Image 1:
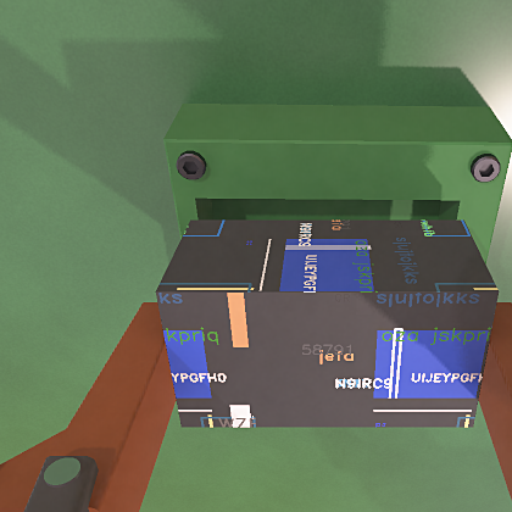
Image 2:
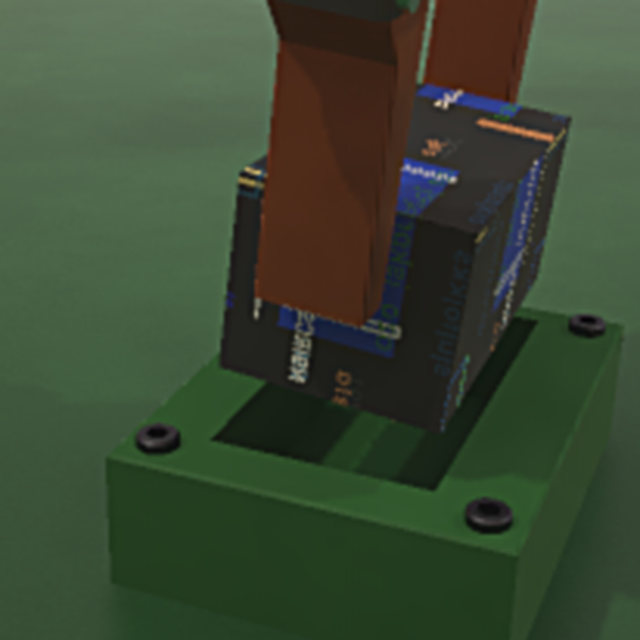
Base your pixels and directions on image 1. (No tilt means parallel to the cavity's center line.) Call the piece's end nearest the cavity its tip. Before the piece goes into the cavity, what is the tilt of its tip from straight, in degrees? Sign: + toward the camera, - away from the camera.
-6°

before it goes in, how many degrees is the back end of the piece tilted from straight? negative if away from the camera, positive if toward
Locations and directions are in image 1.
+6°

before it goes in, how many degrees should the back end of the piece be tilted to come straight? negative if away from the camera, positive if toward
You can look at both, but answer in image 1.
-6°
